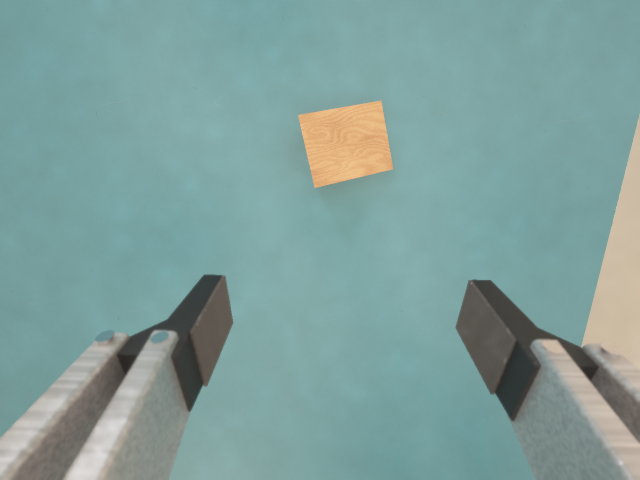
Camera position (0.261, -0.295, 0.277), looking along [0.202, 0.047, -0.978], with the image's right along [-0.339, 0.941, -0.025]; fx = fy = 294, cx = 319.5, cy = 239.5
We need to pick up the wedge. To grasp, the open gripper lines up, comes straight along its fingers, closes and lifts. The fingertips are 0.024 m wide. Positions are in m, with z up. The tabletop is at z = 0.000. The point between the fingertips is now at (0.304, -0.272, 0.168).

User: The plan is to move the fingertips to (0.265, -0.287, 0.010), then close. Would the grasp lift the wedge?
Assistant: No.
